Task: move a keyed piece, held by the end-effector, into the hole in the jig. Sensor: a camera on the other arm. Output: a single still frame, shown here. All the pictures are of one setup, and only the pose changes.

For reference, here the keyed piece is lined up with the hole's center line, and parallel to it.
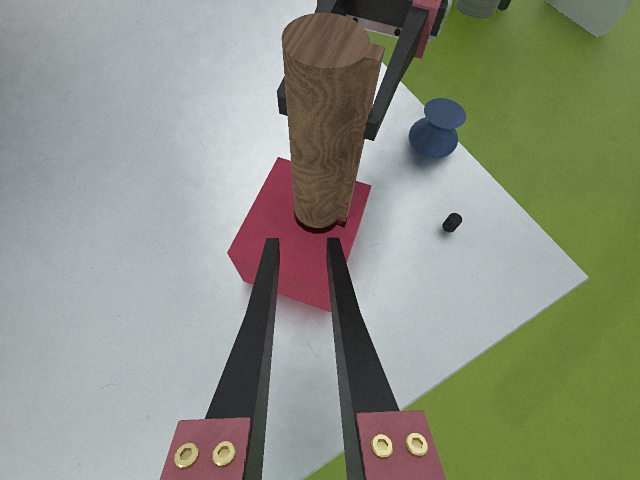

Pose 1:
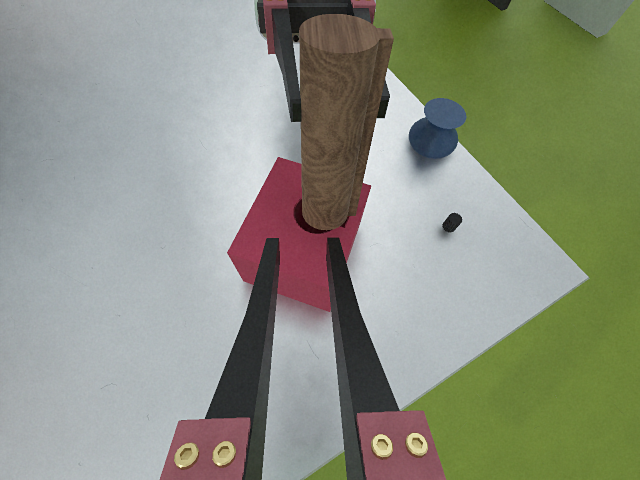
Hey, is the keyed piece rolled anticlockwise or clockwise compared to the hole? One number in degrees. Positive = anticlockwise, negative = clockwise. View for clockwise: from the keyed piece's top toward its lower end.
22.0
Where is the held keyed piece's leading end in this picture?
[325, 211]

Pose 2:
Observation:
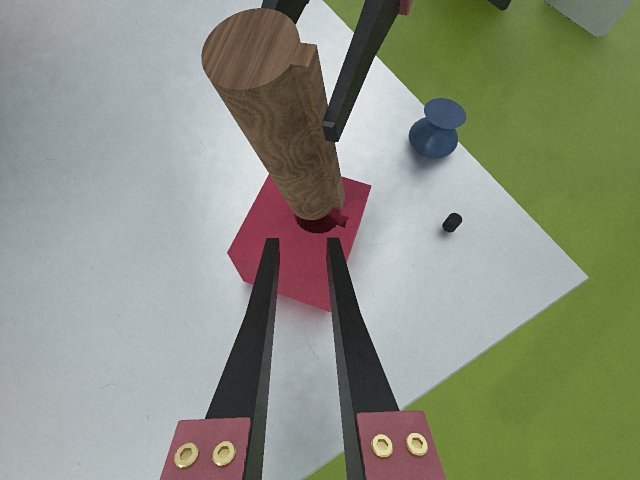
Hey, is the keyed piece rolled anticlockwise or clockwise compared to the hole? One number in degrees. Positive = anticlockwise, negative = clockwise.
1.7
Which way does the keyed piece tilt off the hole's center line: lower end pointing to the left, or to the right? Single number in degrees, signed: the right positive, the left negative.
10.3
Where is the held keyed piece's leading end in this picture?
[312, 197]

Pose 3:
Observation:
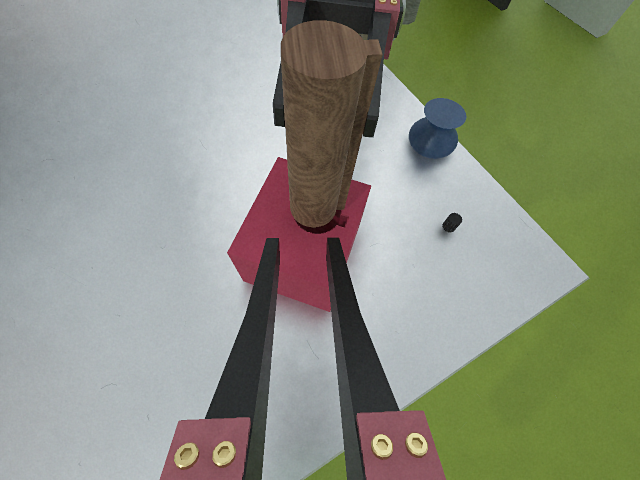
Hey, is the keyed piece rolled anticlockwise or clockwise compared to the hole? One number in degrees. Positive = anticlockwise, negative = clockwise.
26.4
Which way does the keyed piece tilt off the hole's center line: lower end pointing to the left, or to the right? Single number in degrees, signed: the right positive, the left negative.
-1.3
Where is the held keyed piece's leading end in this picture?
[313, 206]

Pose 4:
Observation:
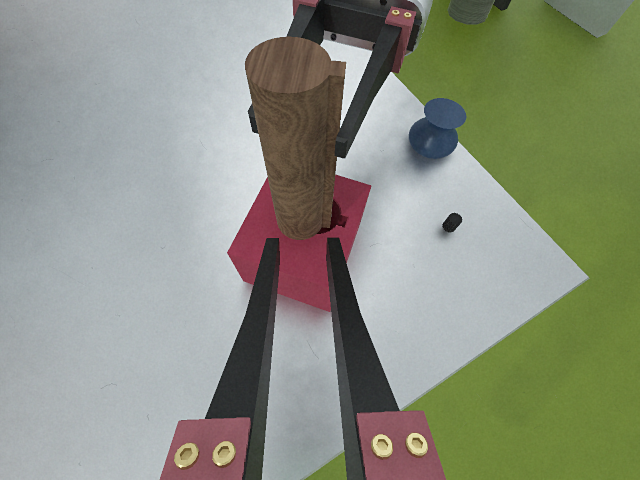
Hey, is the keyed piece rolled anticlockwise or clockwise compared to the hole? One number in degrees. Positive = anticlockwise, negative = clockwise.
12.6
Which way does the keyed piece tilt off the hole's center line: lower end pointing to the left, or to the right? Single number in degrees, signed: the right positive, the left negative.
0.8
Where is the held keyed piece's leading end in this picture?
[300, 219]

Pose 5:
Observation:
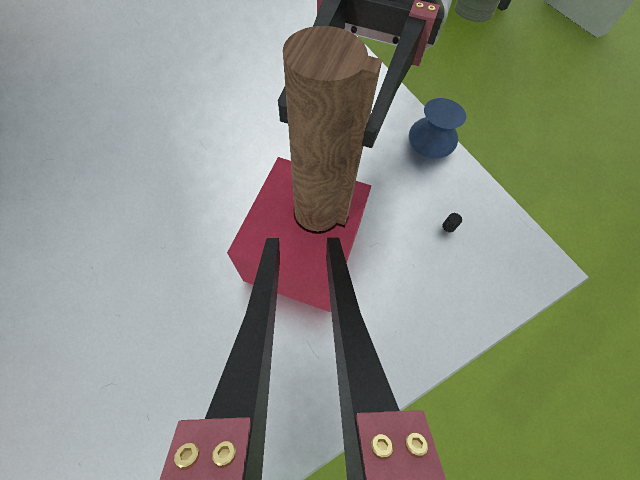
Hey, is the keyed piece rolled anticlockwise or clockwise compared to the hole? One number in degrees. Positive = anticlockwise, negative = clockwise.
0.0
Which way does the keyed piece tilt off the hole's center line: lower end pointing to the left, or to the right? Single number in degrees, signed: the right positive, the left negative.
0.0
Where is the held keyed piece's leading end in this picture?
[317, 211]

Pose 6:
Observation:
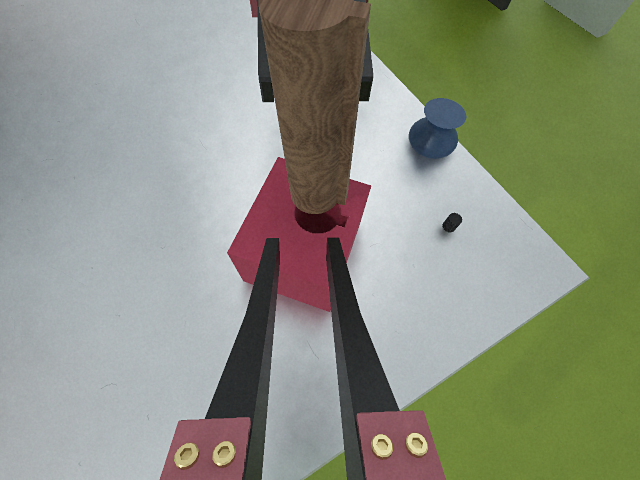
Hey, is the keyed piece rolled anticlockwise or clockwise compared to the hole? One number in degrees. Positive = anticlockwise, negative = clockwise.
4.2
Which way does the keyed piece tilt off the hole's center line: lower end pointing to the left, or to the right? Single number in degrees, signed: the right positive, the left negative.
2.5
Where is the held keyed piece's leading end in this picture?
[315, 192]

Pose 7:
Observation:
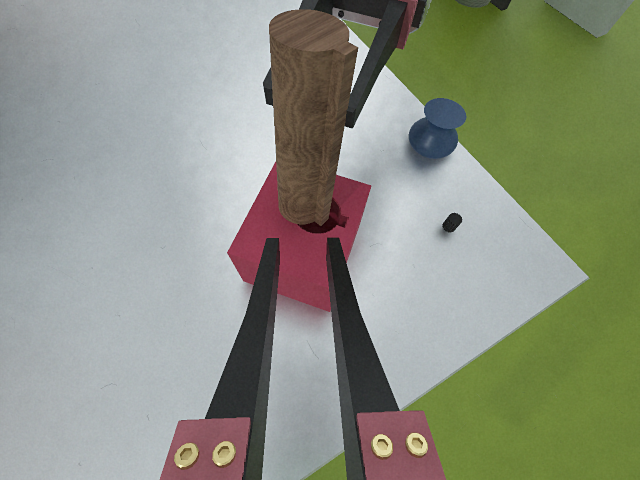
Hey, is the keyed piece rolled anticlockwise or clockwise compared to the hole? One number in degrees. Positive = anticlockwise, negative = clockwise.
-20.3
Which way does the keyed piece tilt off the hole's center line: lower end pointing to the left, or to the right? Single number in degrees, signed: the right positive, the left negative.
-2.7
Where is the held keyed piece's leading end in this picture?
[301, 205]
